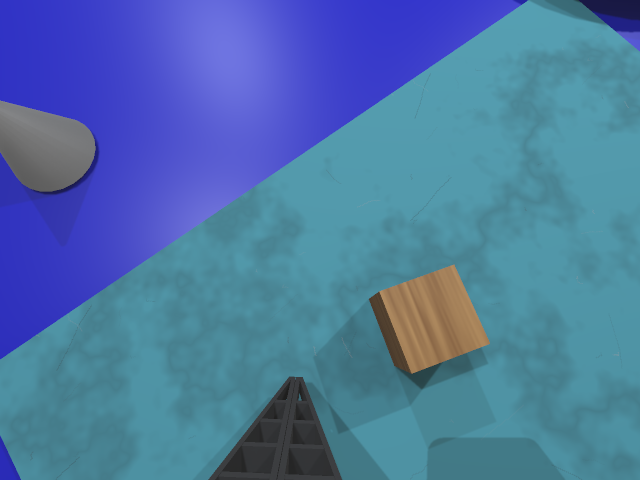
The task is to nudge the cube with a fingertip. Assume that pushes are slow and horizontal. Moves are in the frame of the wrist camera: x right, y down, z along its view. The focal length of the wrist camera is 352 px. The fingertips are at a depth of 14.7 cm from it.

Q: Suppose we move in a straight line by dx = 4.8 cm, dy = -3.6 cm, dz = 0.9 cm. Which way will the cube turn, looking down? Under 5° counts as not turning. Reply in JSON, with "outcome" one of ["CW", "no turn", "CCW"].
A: {"outcome": "CW"}

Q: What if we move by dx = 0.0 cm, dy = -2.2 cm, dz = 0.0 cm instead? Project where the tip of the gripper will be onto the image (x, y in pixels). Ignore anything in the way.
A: (295, 330)

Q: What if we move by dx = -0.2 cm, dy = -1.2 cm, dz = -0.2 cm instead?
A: (289, 354)
